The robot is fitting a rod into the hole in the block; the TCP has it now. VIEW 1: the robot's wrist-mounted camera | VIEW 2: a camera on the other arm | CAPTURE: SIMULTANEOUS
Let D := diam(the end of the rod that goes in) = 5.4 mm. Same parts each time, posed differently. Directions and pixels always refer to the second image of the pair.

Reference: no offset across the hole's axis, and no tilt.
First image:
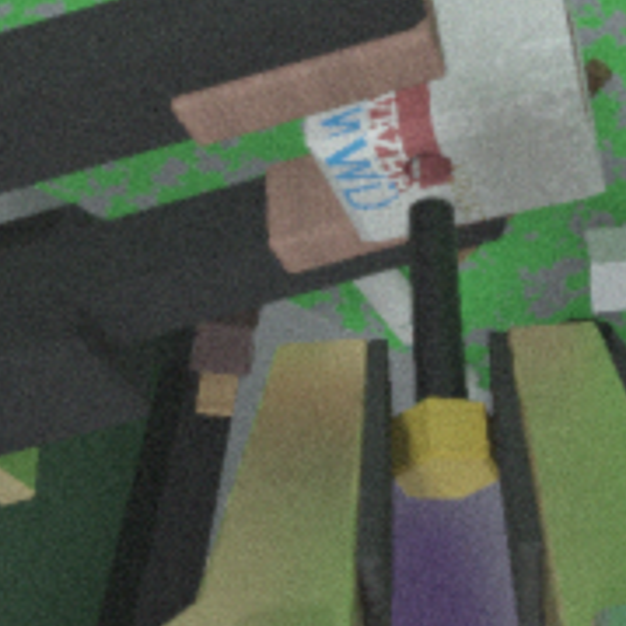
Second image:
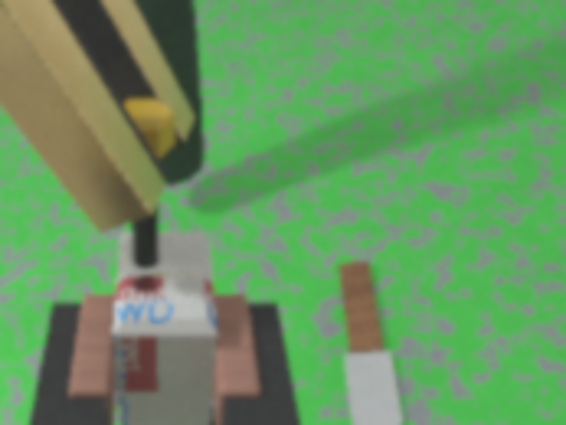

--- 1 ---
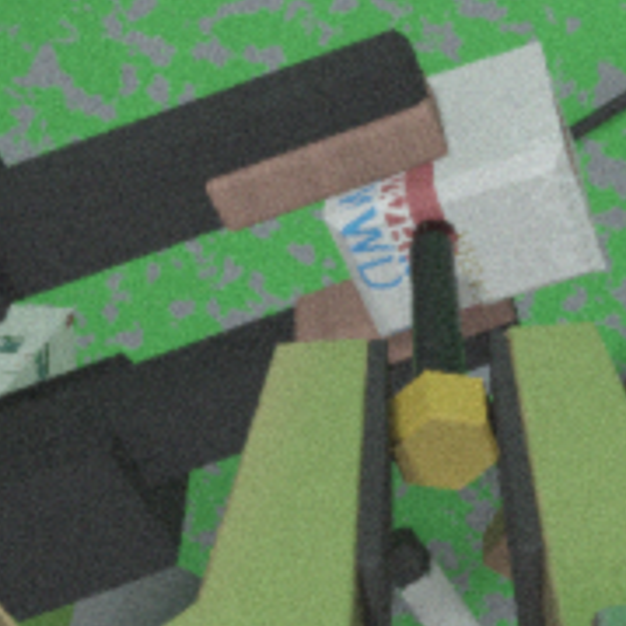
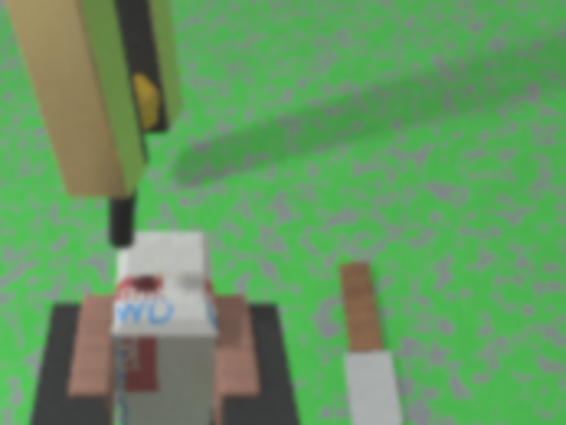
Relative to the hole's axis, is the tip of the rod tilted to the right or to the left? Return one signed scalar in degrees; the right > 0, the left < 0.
-4
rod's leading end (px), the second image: (121, 242)

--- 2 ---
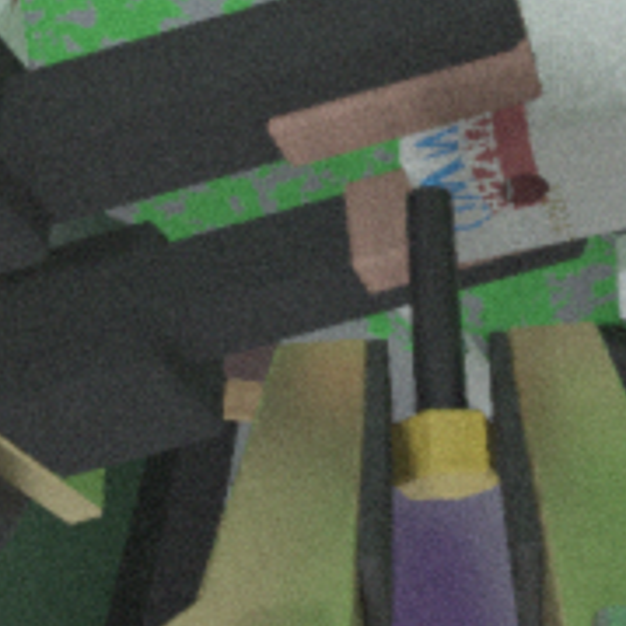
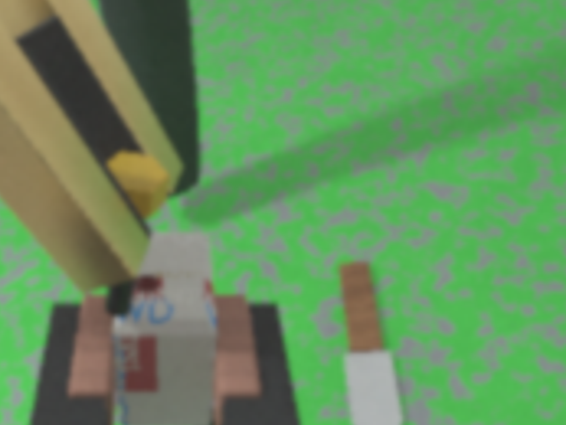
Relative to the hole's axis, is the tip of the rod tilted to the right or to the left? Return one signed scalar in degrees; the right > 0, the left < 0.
-8
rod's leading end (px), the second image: (117, 309)

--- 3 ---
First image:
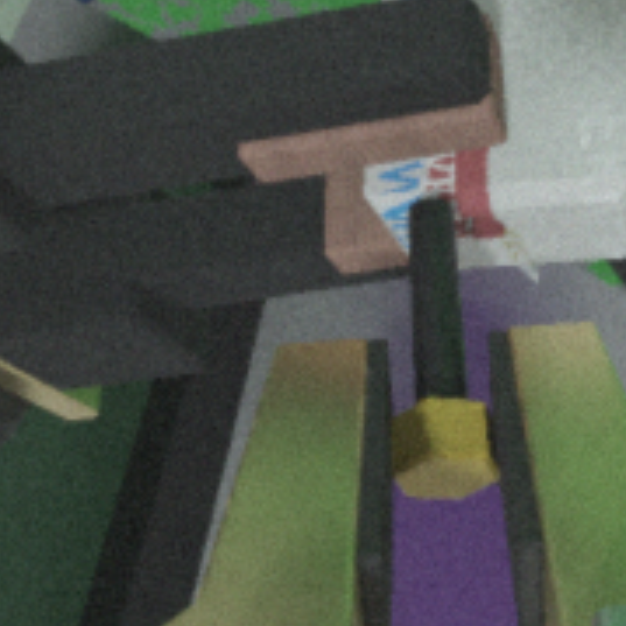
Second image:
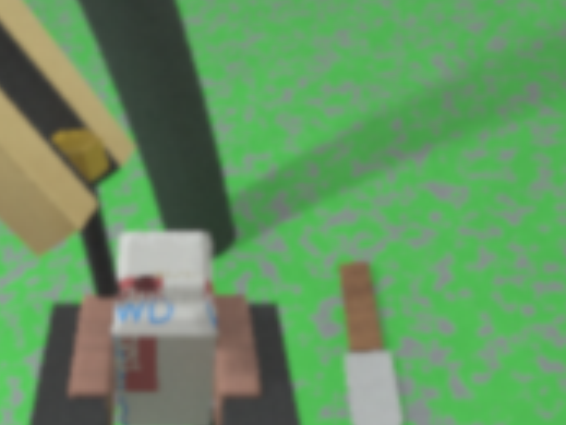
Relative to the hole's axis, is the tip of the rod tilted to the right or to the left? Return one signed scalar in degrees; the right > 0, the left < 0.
8
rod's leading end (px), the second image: (108, 293)
